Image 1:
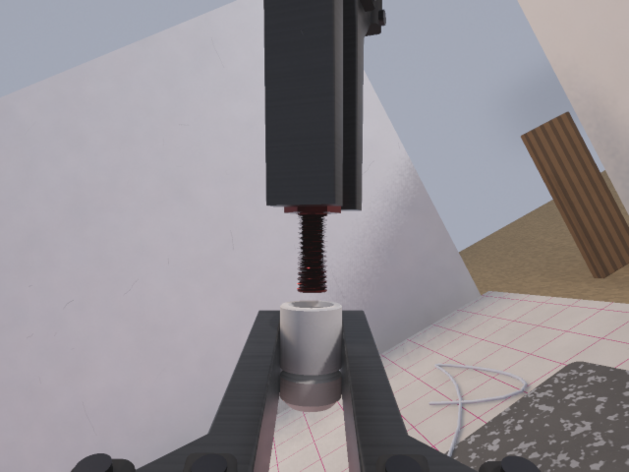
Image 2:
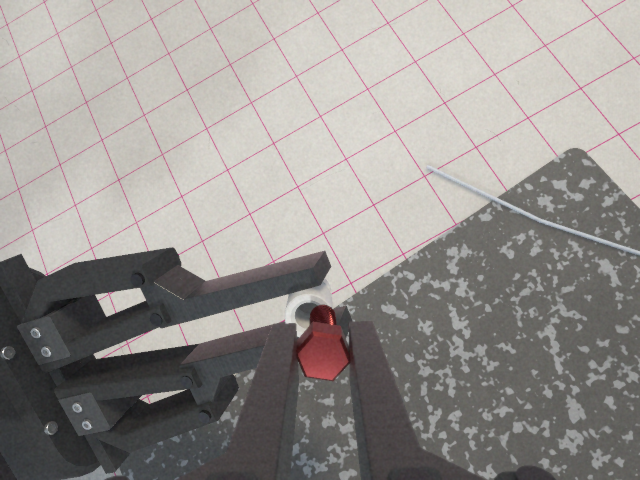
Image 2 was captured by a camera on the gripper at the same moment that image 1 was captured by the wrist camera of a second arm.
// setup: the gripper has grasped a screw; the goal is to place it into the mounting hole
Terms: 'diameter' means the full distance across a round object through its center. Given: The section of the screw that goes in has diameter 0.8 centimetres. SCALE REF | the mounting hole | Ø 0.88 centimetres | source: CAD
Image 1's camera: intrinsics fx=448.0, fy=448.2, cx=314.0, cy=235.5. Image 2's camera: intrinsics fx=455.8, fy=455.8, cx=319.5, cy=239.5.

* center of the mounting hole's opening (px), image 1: (311, 304)
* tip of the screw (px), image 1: (312, 291)
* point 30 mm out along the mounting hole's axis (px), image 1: (311, 180)
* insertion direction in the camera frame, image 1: [0.00, 1.00, 0.00]
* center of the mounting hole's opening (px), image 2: (308, 317)
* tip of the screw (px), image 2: (322, 316)
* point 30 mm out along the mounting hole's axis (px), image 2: (305, 365)
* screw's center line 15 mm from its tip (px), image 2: (322, 337)
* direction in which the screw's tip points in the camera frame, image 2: [0.00, -0.22, 0.97]
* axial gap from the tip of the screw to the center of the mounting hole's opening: 3 mm
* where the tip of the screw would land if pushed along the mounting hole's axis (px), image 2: (322, 313)
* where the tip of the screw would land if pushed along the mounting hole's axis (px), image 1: (312, 301)

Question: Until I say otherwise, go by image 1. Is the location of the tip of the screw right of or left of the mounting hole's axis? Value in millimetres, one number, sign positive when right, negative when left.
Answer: 0

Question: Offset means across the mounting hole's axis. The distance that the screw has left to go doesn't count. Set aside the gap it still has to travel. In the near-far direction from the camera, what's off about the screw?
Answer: It's too far from the camera.

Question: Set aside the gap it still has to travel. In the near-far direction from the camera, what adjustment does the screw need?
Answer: Move it nearer the camera.

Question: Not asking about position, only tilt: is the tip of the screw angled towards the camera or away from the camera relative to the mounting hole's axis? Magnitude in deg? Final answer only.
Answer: 0.0°

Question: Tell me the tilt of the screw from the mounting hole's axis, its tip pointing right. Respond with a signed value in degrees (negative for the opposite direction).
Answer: 0.0
